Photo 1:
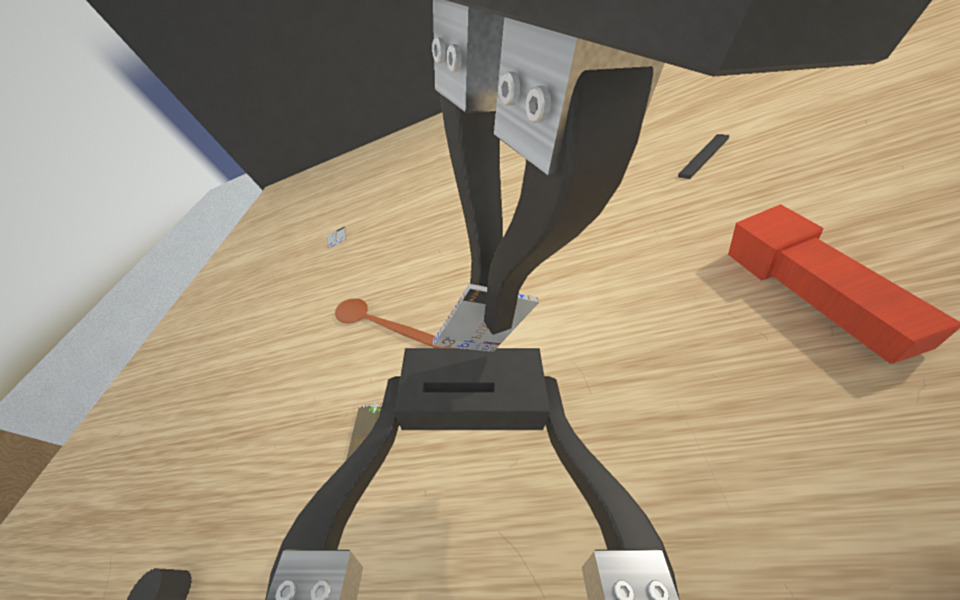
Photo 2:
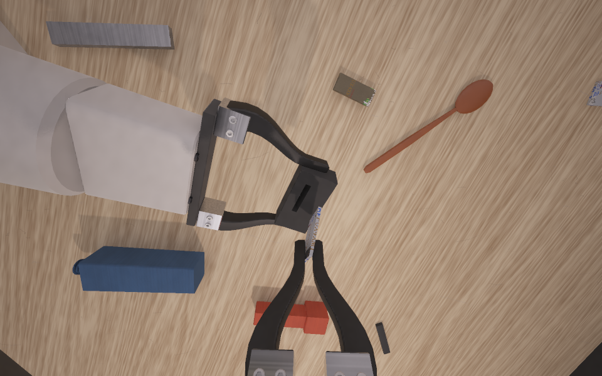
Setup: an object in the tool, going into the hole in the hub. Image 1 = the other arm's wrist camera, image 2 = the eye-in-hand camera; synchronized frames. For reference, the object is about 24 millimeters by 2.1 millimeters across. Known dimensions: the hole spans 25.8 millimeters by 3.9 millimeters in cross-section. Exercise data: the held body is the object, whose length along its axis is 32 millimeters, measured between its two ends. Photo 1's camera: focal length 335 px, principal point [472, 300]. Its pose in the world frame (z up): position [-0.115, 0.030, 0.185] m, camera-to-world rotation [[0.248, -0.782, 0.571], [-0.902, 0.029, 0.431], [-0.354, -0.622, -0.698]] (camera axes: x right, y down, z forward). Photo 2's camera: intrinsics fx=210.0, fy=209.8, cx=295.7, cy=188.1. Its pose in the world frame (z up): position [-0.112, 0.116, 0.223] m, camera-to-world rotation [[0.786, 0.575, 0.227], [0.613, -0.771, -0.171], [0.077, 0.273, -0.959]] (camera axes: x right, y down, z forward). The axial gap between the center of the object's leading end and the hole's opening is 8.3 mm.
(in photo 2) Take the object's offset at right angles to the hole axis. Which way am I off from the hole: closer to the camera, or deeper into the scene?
Deeper into the scene.
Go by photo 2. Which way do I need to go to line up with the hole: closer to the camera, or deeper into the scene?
Closer to the camera.
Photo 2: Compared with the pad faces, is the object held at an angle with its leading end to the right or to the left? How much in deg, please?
right, 12.1°
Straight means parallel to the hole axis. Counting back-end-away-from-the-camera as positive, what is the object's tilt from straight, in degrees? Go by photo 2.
21.5 degrees
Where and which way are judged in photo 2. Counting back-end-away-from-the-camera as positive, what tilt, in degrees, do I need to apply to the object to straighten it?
-21.5 degrees
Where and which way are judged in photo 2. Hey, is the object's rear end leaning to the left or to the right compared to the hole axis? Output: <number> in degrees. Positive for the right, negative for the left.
-11.6
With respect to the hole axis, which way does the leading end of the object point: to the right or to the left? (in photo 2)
right
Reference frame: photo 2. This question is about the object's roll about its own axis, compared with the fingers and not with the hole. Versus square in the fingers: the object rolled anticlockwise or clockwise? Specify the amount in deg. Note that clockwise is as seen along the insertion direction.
clockwise, 13.8°
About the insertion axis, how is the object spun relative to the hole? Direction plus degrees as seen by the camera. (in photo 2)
CCW 8.8°
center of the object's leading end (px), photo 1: [463, 346]
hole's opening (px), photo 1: [458, 387]
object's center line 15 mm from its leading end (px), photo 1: [481, 324]
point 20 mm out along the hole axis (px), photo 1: [456, 356]
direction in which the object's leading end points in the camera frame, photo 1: [-0.41, 0.59, 0.69]
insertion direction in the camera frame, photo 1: [0.00, 0.68, 0.73]
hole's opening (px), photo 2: [300, 198]
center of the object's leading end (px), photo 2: [315, 214]
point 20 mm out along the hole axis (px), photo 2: [299, 218]
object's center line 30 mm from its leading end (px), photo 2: [306, 257]
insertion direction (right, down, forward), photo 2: [0.05, -0.58, 0.81]
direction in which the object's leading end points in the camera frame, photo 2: [0.23, -0.82, 0.52]
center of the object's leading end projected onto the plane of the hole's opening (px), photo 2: [315, 206]
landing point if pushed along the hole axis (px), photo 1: [464, 359]
